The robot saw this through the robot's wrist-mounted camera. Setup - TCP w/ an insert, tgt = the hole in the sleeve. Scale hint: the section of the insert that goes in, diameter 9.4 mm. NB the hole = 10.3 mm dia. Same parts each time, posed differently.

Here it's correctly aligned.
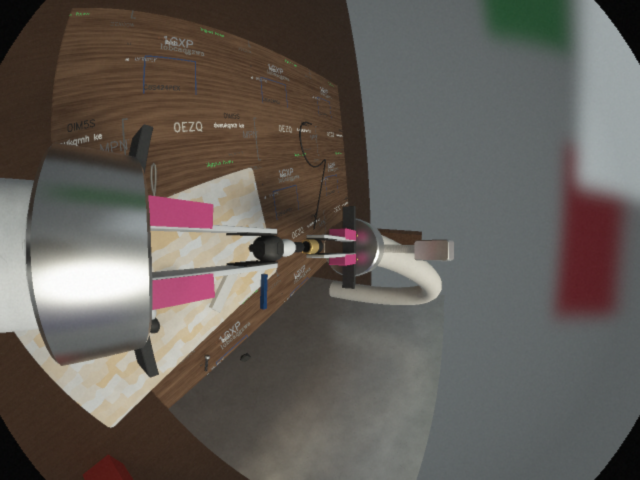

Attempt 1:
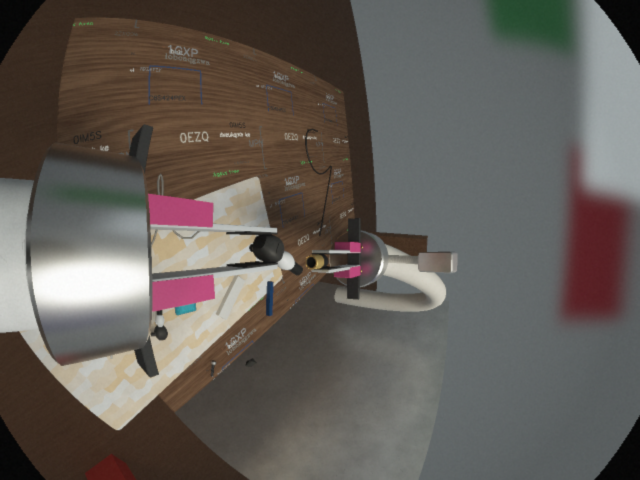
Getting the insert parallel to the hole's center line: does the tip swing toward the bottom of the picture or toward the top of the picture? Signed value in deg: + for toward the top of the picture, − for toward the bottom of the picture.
27
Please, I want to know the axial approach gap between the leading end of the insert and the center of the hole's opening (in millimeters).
22.1 mm

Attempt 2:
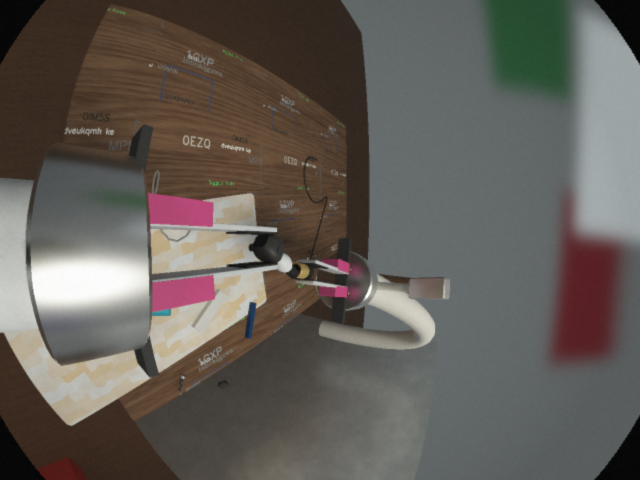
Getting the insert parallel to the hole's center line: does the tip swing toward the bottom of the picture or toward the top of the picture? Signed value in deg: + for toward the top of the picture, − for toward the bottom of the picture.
21
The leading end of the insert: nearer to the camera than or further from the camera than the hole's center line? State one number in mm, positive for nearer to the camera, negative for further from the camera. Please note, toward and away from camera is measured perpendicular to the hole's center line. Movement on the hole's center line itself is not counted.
2.3
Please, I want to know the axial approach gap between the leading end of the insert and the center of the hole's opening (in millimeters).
3.1 mm

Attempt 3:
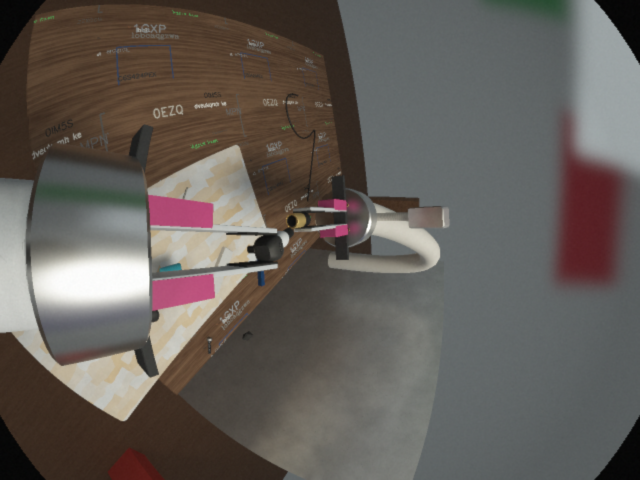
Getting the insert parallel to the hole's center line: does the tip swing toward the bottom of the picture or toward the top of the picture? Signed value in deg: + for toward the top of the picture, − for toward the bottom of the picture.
-11
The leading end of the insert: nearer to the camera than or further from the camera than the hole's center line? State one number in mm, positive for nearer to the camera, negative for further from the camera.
-3.7
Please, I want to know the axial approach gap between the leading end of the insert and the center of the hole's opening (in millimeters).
1.4 mm

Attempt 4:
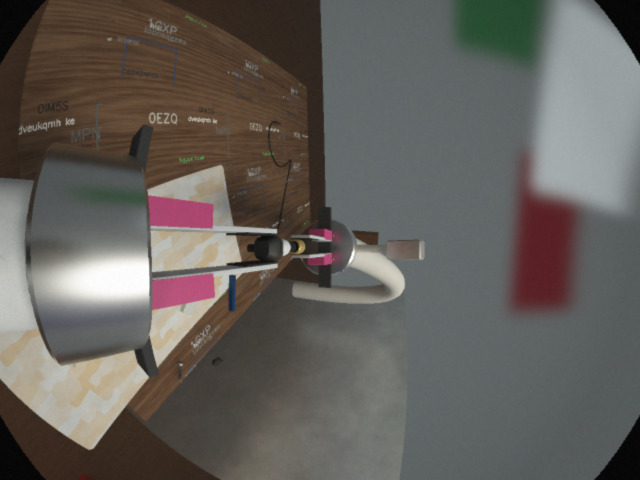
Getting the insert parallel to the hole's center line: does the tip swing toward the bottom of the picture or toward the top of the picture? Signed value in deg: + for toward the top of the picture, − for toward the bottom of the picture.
0
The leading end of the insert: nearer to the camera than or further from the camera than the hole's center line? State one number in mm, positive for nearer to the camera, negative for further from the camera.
0.2
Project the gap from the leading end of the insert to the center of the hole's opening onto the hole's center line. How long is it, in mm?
Can't tell exactly from this far: about 0 to 22 mm. A closer look would settle it.

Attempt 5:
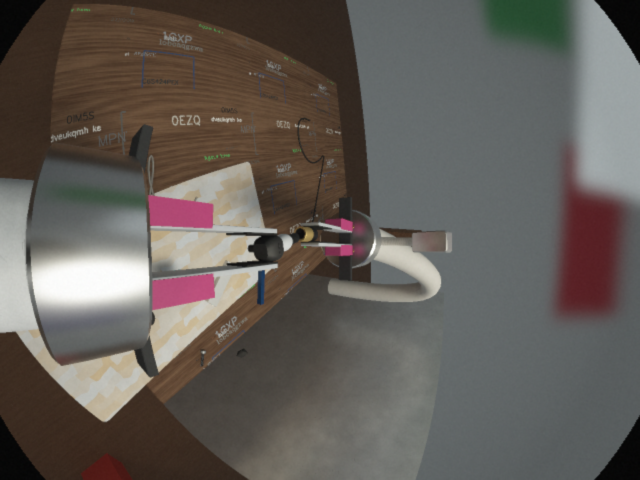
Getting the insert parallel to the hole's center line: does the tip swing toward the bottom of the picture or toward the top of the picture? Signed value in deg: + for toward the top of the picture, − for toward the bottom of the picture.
-11
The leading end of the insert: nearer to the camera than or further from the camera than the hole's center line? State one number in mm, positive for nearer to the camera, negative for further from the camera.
-1.4
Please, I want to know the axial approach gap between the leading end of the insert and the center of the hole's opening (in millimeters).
5.7 mm

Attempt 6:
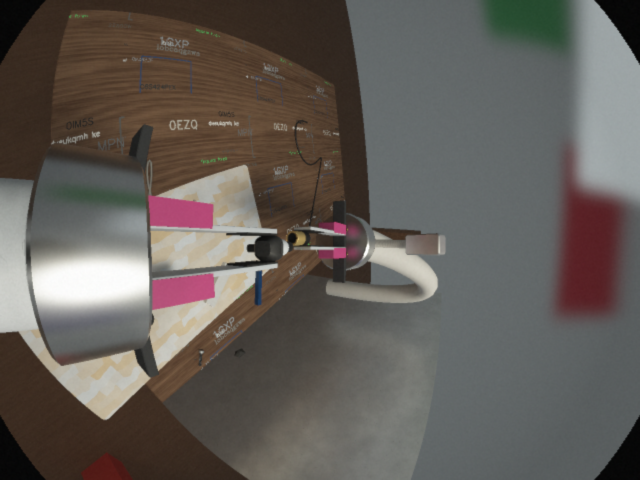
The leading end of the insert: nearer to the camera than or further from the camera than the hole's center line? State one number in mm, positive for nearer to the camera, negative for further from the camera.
1.6
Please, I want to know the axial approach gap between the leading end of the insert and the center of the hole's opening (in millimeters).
7.7 mm

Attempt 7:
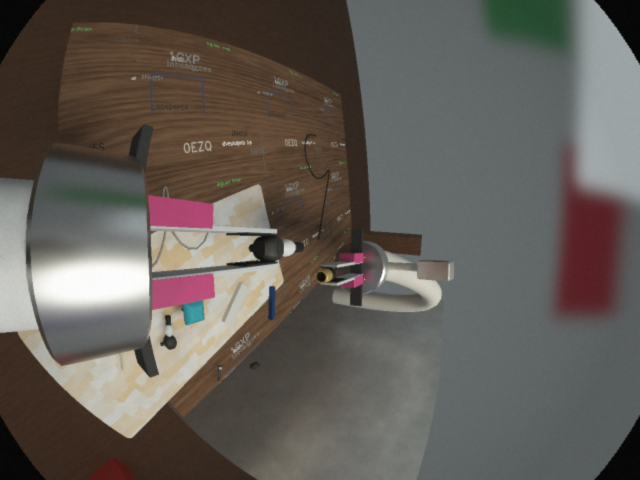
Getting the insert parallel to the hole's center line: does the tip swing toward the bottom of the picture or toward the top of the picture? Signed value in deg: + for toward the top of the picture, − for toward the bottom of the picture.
0
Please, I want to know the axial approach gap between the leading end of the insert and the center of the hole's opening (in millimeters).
33.5 mm
